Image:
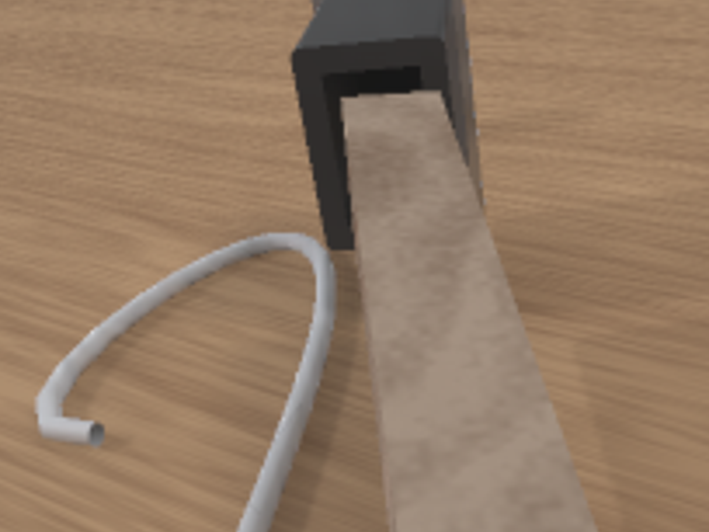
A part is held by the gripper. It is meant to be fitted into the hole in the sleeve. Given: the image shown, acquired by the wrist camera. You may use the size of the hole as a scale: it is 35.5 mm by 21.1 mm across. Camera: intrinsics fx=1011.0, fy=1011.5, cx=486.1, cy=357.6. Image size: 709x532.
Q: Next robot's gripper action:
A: Swing the part's rear end 9.5° left, pivoting on its tip. Turn it 4.5° counterclockwise, as seen from its rear end. Shift the part 3.7 mm left and 1.3 mm farther from the camera. Then slide it straight in.
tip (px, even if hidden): (395, 170)
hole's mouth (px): (382, 149)
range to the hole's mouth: 23.0 cm
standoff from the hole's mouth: 13.4 mm
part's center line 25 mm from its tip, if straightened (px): (385, 220)
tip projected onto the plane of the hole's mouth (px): (399, 148)
